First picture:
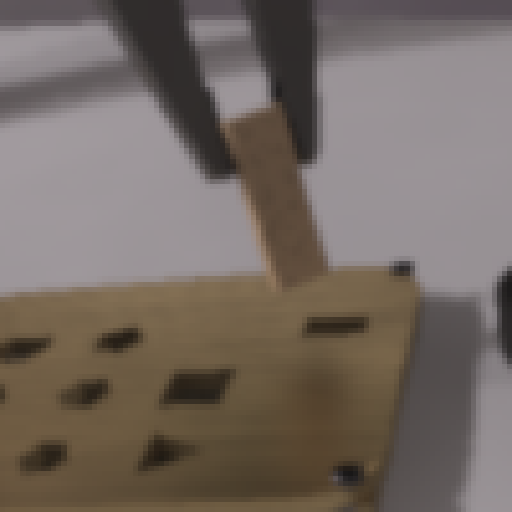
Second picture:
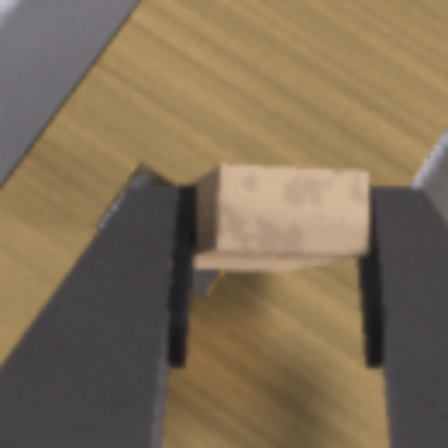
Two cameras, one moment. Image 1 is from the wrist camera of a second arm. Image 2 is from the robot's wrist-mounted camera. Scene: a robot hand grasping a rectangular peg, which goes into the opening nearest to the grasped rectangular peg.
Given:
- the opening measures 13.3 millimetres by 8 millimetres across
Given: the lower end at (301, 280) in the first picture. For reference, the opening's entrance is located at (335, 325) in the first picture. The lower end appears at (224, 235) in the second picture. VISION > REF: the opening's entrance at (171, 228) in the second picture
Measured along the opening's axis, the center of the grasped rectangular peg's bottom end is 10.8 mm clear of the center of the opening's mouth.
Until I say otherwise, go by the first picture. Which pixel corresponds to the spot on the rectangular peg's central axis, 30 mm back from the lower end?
(258, 142)
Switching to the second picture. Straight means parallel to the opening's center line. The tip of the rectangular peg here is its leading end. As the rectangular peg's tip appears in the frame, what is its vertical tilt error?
Tip tilted up
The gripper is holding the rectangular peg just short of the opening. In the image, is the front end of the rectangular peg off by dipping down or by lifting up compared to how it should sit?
up
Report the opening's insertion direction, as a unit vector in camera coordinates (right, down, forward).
[-0.09, 0.42, 0.90]
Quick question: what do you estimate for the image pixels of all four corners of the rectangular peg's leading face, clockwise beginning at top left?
(165, 199), (285, 204), (283, 271), (162, 267)
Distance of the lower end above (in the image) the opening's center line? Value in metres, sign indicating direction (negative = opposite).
-0.0033
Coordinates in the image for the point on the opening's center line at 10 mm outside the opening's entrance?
(174, 202)
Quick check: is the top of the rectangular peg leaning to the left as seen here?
No.
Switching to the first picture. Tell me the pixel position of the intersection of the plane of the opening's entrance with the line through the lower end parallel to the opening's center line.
(308, 327)
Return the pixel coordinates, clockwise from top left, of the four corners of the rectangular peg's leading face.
(271, 288), (320, 268), (331, 272), (280, 293)
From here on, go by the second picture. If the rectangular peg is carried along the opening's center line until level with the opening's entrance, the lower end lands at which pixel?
(218, 261)
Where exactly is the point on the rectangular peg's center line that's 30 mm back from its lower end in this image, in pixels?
(279, 215)
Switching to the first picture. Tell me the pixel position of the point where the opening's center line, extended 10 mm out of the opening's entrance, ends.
(328, 282)
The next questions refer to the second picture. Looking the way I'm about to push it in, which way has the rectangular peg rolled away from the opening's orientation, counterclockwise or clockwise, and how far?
Counterclockwise, 33°.
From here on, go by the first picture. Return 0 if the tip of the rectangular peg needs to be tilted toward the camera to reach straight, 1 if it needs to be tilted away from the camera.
1
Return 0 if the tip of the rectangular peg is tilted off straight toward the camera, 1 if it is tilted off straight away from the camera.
0
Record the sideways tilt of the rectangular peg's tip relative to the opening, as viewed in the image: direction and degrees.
Right, 8°
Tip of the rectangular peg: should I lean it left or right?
Left.
